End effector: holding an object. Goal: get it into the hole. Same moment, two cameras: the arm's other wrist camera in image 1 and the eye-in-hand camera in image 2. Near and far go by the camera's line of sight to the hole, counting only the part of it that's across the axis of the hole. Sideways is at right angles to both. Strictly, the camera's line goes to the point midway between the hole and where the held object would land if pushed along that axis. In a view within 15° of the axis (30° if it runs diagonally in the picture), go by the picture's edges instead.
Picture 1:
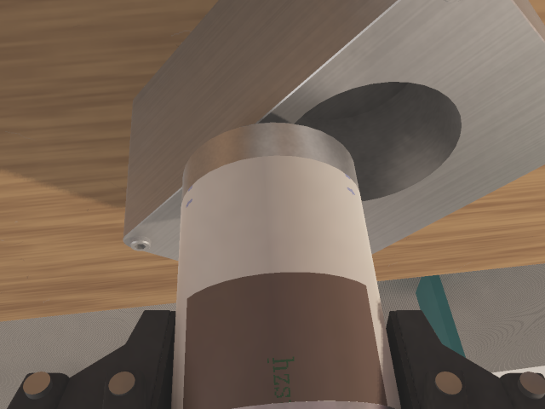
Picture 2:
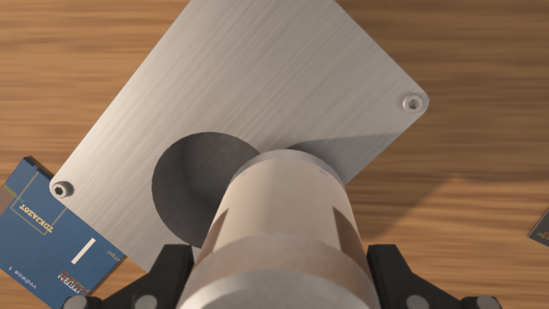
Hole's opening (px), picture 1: [368, 151]
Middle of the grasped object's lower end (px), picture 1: [268, 175]
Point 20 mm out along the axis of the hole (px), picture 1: [385, 213]
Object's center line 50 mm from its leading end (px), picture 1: [282, 371]
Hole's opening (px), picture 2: [214, 194]
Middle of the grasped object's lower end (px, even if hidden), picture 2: [286, 206]
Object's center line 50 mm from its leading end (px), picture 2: [281, 292]
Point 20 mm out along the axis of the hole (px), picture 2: [200, 218]
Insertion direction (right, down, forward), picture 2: [0.11, -0.31, 0.95]
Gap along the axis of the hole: 6 mm
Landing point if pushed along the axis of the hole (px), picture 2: [287, 199]
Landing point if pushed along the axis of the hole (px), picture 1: [266, 158]
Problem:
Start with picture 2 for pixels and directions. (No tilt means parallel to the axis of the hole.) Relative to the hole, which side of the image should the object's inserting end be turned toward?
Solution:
Right
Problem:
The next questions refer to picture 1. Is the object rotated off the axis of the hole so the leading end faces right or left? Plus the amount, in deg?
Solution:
Right, 3°
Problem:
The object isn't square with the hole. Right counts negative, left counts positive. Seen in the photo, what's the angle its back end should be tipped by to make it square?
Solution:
-3°
